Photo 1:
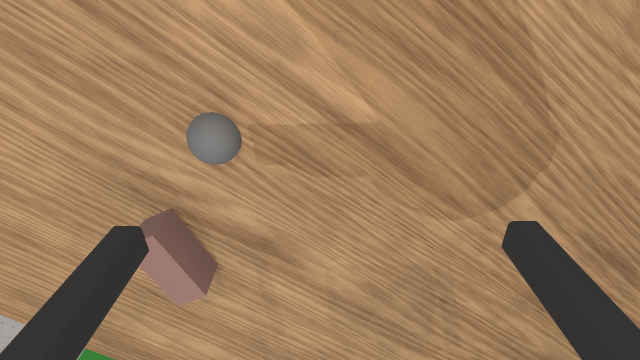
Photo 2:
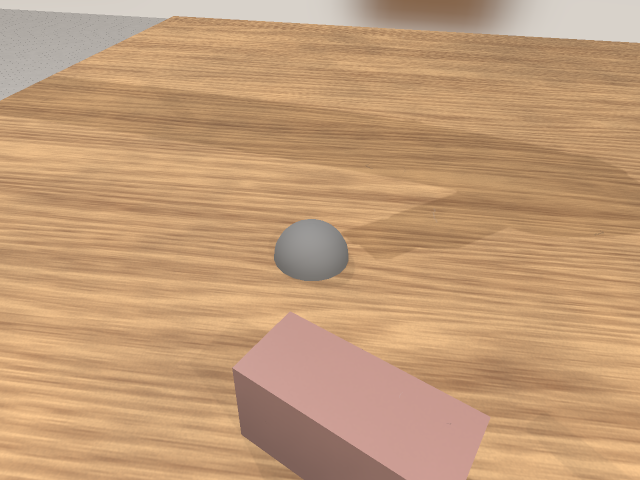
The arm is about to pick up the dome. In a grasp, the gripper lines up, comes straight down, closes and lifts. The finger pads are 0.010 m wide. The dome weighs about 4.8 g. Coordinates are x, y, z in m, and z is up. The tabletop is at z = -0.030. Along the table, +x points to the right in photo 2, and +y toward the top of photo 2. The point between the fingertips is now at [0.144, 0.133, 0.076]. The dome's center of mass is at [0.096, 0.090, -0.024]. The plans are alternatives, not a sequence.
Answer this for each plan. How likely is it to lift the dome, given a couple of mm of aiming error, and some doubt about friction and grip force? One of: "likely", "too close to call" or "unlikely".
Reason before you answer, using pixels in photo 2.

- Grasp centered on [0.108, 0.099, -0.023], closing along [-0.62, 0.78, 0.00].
Open fingertips: [272, 182] and [436, 301]
Their height above the table: 0.007 m
Way in: clear.
The fingers overlap it by 0.006 m from their tips.
They meet a corner or a slope.
That's too steep for friction to hold.
Answer: unlikely

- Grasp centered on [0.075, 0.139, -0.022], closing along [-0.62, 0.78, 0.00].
Open fingertips: [220, 144] and [339, 230]
Their height above the table: 0.008 m
Way in: a finger hits the dome at [336, 229].
Answer: unlikely
